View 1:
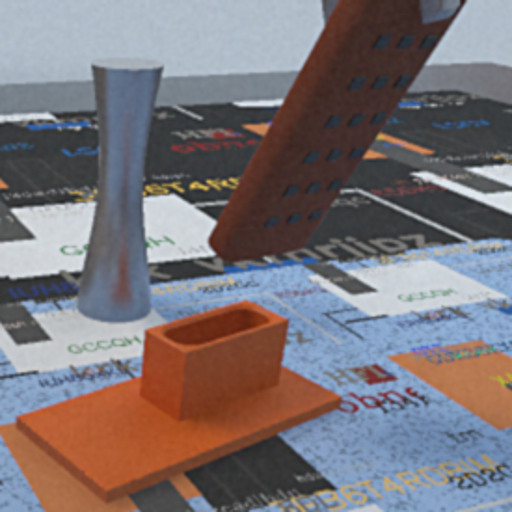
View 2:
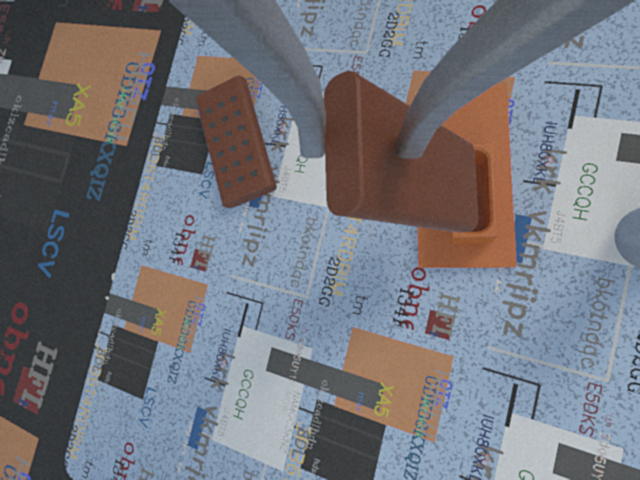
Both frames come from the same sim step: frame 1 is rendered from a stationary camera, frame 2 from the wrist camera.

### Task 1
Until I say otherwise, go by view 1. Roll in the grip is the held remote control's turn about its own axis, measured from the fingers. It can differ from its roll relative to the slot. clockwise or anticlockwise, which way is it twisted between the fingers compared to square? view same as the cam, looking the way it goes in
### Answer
anticlockwise
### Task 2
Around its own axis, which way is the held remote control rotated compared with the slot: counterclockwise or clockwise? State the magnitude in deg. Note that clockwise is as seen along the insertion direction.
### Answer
0°
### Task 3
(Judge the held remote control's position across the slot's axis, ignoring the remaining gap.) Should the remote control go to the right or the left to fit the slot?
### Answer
It should go to the left.
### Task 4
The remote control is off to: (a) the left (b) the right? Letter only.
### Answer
b
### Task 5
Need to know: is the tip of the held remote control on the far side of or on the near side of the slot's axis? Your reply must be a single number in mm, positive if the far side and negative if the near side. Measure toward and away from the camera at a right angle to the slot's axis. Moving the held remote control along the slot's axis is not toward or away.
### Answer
-0.2
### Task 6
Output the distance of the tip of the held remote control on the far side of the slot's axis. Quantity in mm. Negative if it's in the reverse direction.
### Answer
-0.2
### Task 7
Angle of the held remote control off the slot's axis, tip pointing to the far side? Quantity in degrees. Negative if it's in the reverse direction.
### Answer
14
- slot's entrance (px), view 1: (218, 324)
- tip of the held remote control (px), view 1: (256, 244)
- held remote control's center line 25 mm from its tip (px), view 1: (292, 184)
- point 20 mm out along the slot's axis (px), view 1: (225, 271)
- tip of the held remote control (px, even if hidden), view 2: (461, 187)
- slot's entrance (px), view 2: (472, 189)
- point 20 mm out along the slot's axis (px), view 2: (475, 179)
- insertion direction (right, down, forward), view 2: [0.30, 0.13, 0.95]
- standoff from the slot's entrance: 30.7 mm
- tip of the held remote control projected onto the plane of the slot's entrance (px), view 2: (459, 201)
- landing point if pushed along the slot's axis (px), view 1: (244, 327)
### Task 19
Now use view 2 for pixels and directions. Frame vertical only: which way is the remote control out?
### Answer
Toward the bottom
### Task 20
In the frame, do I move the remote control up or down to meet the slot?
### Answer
up
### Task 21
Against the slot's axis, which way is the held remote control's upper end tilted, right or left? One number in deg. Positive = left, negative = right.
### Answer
24
